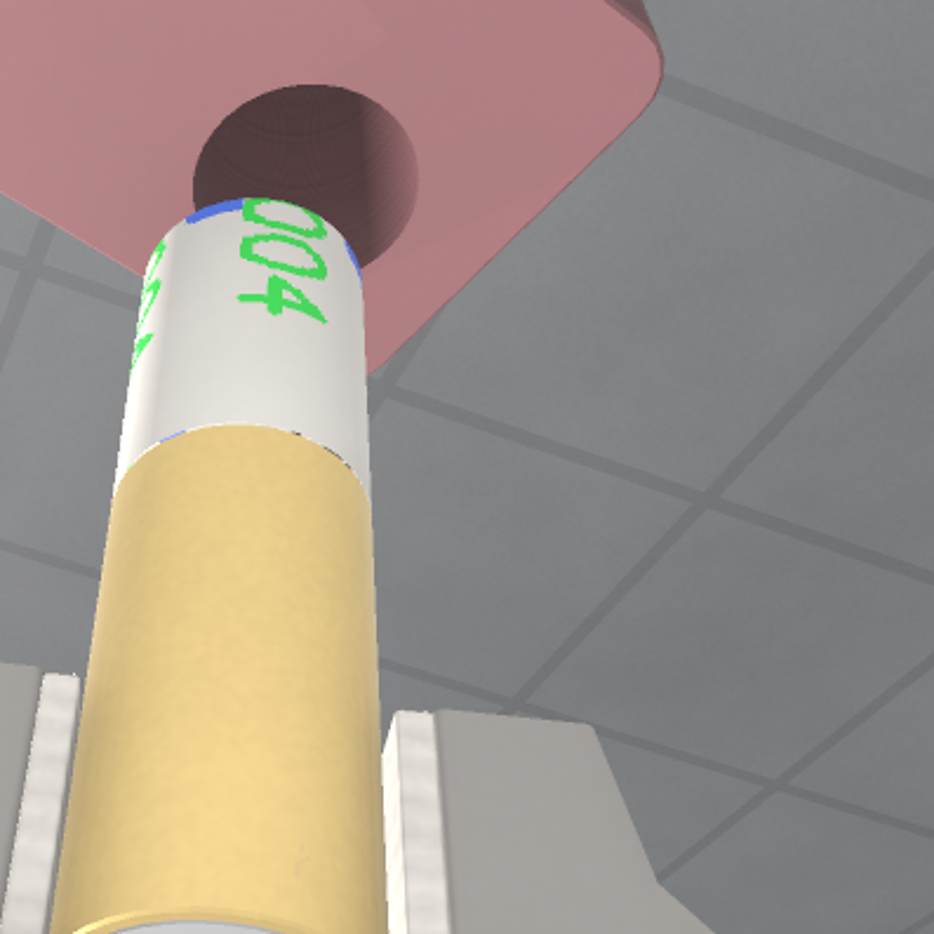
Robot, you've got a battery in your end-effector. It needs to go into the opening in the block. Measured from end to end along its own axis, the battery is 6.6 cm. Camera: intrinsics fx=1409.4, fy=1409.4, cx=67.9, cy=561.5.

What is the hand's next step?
Move the battery 4.5 mm right and 4.3 mm toward the camera. Then slide it straight in.

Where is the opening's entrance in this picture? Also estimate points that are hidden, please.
(304, 189)

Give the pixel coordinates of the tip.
(251, 291)

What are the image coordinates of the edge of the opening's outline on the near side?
(305, 84)

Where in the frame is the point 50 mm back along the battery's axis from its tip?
(226, 773)

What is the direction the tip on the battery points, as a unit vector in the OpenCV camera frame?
[0.12, -0.71, 0.69]

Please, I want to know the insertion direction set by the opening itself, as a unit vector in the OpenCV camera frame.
[0.10, -0.71, 0.70]

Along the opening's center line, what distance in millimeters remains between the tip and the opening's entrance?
8.8 mm

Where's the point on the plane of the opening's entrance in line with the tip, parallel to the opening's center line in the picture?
(252, 234)

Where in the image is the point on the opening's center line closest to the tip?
(306, 245)
